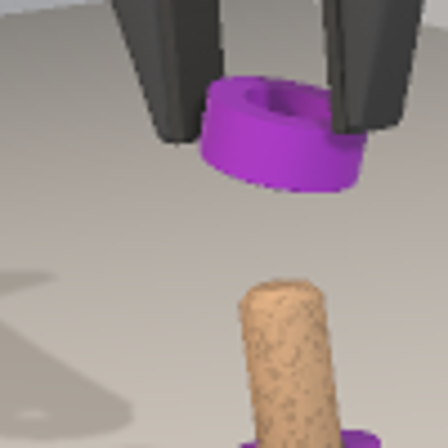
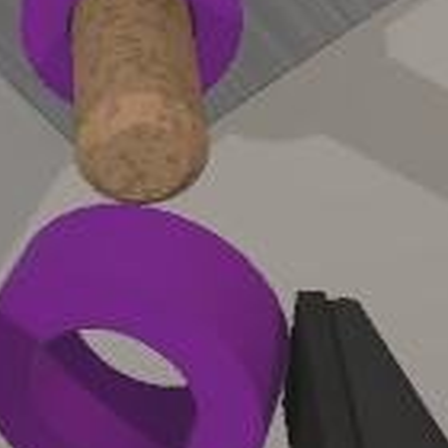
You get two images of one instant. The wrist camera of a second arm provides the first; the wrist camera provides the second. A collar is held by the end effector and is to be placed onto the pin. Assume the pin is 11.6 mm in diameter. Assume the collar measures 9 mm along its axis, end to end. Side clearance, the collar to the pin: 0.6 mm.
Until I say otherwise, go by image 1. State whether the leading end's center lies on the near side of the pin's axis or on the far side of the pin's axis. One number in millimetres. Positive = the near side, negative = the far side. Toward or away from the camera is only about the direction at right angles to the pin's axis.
-3

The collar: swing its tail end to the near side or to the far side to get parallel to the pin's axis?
Far side

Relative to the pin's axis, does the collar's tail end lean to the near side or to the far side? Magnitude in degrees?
Near side, 11 degrees

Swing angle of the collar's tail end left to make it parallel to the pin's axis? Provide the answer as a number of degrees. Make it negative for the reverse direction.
17

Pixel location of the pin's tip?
[279, 285]

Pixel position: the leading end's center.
[278, 165]

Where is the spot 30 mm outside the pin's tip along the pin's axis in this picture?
[250, 62]

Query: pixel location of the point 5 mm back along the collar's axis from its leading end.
[285, 129]

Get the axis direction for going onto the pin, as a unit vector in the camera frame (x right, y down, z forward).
[0.13, 0.97, 0.22]

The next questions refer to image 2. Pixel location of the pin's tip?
[143, 163]

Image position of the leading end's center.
[149, 320]

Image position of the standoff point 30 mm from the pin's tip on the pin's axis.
[165, 428]

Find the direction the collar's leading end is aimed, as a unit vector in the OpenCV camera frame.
[0.35, -0.47, 0.81]

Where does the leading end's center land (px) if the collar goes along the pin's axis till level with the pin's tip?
[139, 196]

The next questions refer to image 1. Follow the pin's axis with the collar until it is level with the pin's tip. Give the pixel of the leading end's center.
[293, 279]

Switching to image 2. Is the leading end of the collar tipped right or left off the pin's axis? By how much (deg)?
Right, 20 degrees

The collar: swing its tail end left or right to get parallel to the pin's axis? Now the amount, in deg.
Right, 20 degrees
